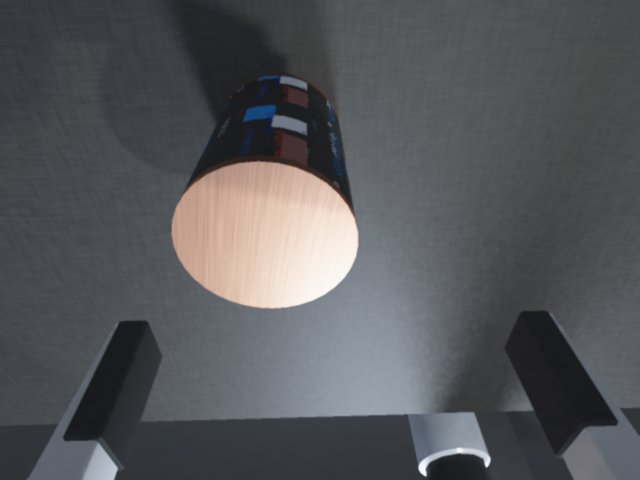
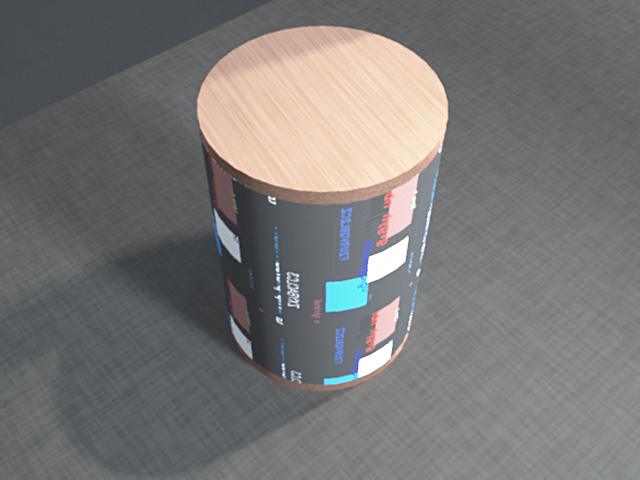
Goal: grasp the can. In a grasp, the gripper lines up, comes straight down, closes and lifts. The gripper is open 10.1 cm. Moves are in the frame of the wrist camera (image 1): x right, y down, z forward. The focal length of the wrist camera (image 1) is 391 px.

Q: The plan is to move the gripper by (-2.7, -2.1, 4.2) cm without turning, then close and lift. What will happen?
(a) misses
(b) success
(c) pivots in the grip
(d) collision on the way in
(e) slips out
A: a
